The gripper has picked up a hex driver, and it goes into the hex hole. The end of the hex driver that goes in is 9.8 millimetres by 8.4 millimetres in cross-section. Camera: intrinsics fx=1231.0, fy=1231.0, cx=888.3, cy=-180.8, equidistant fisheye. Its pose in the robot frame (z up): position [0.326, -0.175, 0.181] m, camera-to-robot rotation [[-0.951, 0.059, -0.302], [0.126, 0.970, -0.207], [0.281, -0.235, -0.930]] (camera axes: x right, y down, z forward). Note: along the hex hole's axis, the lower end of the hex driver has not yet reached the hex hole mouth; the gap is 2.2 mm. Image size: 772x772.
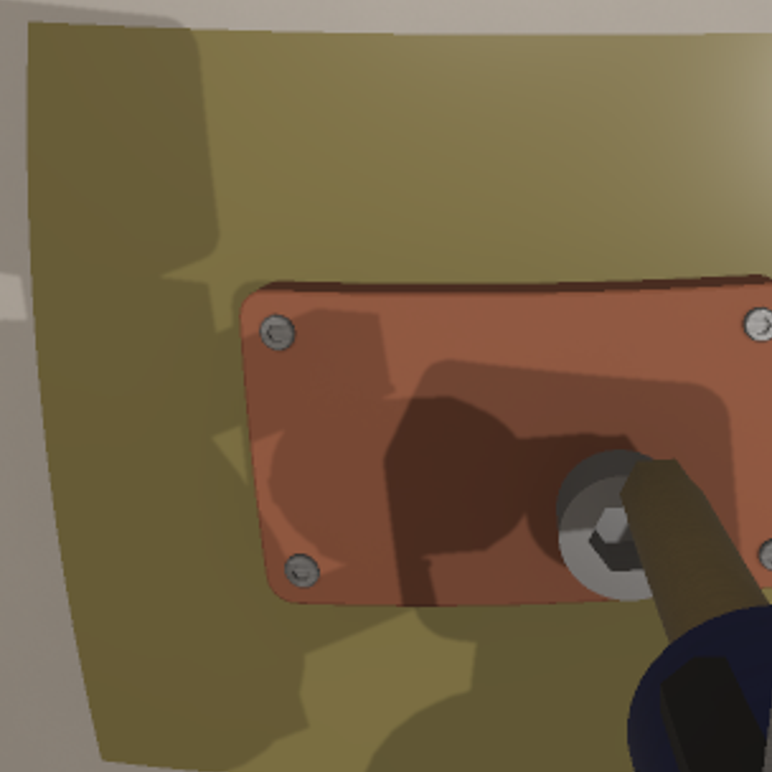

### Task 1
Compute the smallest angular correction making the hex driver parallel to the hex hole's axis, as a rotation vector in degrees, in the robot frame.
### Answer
[-1, 1, 0]
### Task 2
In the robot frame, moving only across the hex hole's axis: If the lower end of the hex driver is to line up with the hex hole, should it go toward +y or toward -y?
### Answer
+y
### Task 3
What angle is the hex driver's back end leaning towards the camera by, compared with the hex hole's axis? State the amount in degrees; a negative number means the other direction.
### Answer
+1
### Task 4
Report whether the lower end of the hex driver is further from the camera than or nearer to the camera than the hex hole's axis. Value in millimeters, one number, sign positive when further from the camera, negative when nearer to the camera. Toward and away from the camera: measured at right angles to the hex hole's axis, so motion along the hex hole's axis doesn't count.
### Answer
-6.2
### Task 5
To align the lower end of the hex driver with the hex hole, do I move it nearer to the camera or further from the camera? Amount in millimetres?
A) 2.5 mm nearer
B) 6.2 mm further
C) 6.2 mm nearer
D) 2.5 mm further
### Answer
B
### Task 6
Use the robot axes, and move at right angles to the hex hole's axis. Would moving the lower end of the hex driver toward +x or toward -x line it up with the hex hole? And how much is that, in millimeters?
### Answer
+x, 4.6 mm
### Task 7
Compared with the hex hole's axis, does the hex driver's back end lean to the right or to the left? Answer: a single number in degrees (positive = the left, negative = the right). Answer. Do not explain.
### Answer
-1
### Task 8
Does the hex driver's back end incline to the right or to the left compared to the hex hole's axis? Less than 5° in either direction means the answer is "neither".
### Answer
neither
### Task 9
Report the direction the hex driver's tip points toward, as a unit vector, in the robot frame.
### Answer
[0.02, 0.01, -1.00]
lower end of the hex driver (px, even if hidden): x=658, y=490
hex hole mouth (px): x=628, y=539
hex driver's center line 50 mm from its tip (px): x=728, y=641
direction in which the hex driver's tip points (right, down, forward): [-0.29, 0.25, 0.92]
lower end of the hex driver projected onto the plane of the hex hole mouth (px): x=656, y=485
